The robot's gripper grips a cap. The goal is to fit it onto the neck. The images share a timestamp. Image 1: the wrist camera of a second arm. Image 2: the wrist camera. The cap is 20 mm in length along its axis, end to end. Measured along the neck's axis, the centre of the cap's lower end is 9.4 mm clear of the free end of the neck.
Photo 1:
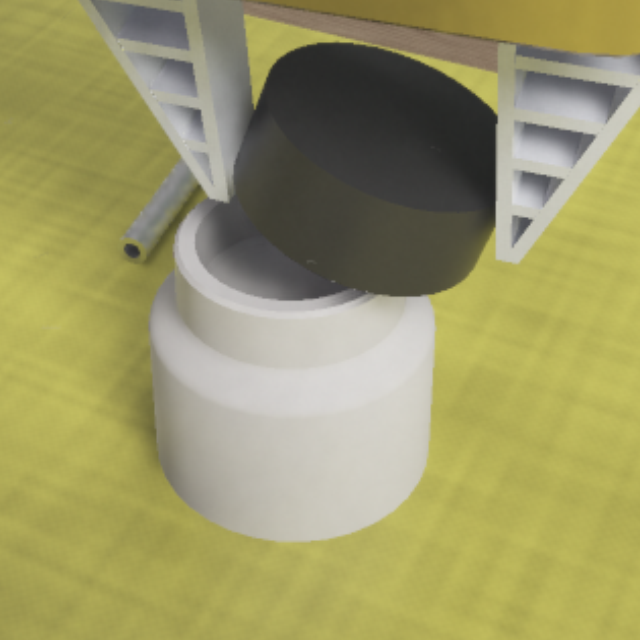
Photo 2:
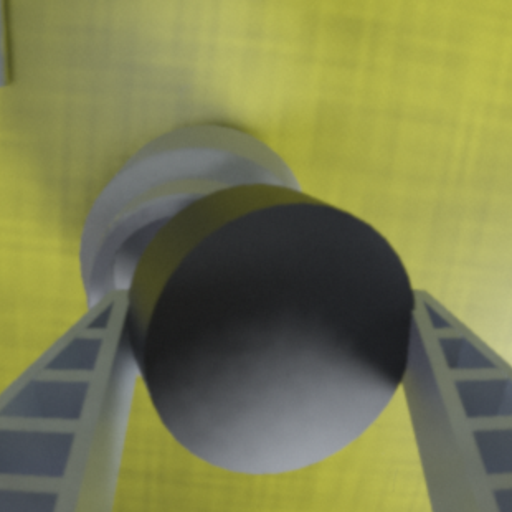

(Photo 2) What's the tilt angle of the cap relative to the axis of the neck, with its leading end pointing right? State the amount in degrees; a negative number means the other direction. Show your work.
Leading end at (251, 309)
10 mm back along its center line: (269, 327)
If it were straight, that would be at (252, 332)
The difference has a component of 17.1 px right
At about 5.71 px/mm, that's 17.1 / 5.71 = 3.0 mm
Its tail end leans asin(3.0 / 10) = 17° that way, so its leading end points left
Answer: -17
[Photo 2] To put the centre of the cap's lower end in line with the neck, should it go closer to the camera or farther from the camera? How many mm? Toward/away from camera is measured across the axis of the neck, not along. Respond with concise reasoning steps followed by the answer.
Photo 2: leading end at (251, 309), neck at (191, 299)
Photo 1: leading end at (356, 205), neck at (290, 239)
Let g be the gap along the axis, d the offset away from photo 2's camera, and s the offset to the right in photo 2
s ≈ 12.0 mm
In photo 2 it looks -0.5 mm out along the axis: 0.4 g + 0.91 d - 0.1 s = -0.5
In photo 1 it looks 6.1 mm out along the axis: 0.8 g - 0.54 d - 0.27 s = 6.1
Solving: g = 9.4 mm, d = -3.4 mm
Answer: farther, 3.4 mm
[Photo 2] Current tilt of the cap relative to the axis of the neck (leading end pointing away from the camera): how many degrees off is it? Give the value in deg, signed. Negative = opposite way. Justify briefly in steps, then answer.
Leading end at (251, 309)
10 mm back along its center line: (269, 327)
If it were straight, that would be at (252, 332)
The difference has a component of 5.3 px closer to the camera
At about 5.16 px/mm, that's 5.3 / 5.16 = 1.0 mm
Its tail end leans asin(1.0 / 10) = 6° that way, so its leading end points farther from the camera
Answer: 6
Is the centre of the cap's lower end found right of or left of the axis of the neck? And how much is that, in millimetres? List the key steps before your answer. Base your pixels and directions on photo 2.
Leading end at (251, 309), neck at (191, 299)
Gap along the axis ≈ 9.4 mm
Pushed straight on, it lands at (251, 290)
Its miss has a component of 59.3 px right
Scale that way ≈ 4.95 px/mm
Offset = 59.3 / 4.95 = 12.0 mm
Answer: right, 12.0 mm
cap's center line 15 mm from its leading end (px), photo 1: (384, 142)
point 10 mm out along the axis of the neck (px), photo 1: (290, 195)
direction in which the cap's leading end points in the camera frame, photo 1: [-0.28, 0.79, 0.55]
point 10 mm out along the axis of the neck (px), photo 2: (187, 320)
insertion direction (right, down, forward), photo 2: [0.00, -0.38, 0.92]
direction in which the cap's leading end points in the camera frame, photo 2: [-0.31, -0.30, 0.90]
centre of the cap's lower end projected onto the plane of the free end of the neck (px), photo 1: (356, 246)
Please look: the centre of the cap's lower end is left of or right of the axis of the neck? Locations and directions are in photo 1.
right
